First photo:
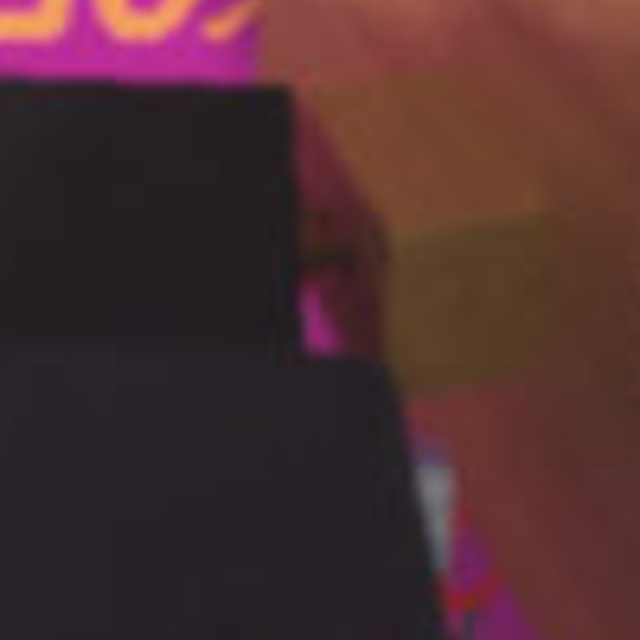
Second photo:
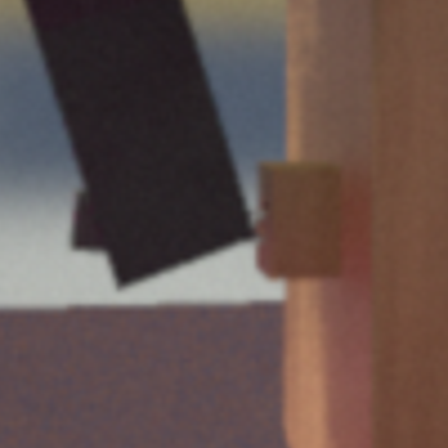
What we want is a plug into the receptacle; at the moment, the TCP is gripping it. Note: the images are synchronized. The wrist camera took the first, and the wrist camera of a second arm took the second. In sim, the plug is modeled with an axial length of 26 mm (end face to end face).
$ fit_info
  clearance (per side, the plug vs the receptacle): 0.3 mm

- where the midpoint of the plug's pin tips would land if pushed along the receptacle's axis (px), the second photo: [263, 226]
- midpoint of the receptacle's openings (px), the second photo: [264, 219]
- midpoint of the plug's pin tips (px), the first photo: [323, 233]
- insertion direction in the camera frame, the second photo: [0.96, 0.03, 0.29]
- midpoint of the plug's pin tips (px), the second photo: [261, 227]
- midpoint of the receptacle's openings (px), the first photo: [335, 242]
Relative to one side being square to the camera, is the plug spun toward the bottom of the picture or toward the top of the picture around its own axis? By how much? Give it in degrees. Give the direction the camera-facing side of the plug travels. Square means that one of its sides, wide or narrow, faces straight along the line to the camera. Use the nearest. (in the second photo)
Hard to tell from this view: probably between 12° up and 51° down. A closer look or another angle would help.
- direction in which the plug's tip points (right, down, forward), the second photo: [0.95, 0.11, 0.28]
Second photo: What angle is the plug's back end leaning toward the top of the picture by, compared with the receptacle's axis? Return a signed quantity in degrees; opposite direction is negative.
5
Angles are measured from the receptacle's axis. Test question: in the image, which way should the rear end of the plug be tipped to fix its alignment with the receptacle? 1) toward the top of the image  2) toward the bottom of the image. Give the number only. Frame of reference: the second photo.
2
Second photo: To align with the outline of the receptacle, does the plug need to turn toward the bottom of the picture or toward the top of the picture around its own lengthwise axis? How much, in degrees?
Unclear from this view: probably between 23° up and 9° down. I'd look again from closer, or from another side.
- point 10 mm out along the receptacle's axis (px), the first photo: [171, 272]
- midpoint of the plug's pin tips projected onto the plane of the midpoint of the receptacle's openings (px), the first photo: [329, 232]
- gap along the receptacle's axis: 0.3 mm
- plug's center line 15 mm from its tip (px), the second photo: [154, 222]
